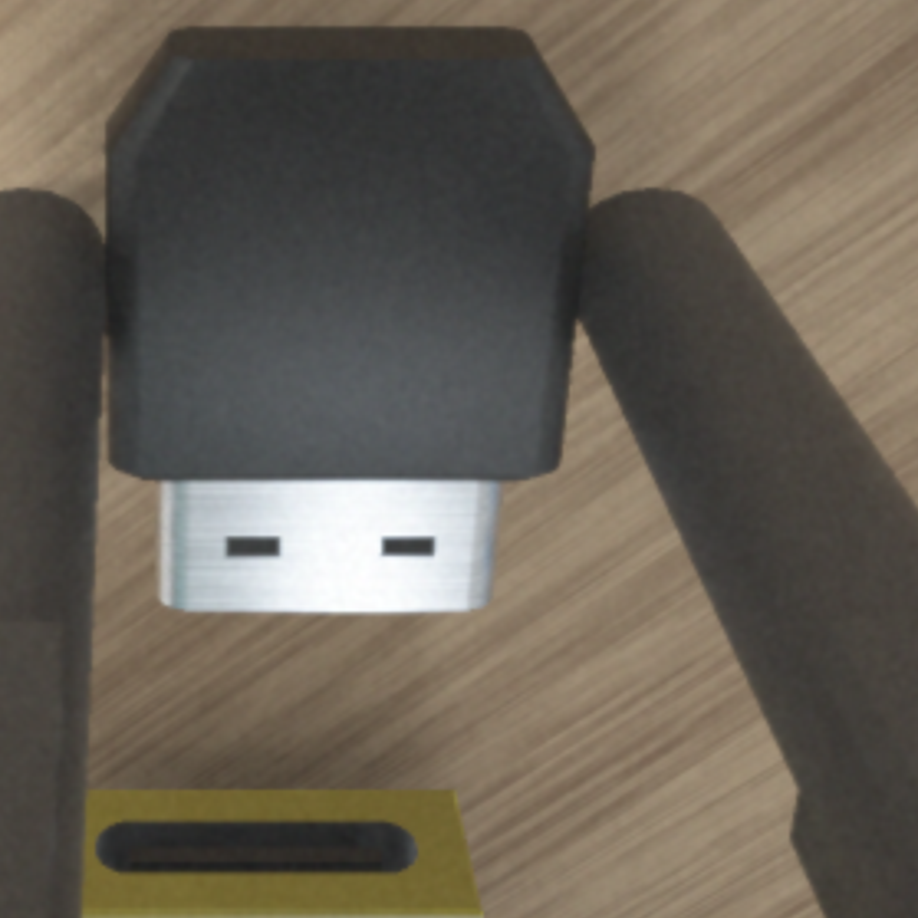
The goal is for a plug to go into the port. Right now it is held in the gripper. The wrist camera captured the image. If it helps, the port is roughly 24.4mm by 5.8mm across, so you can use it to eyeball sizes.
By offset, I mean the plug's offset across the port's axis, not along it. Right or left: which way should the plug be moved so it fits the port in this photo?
left
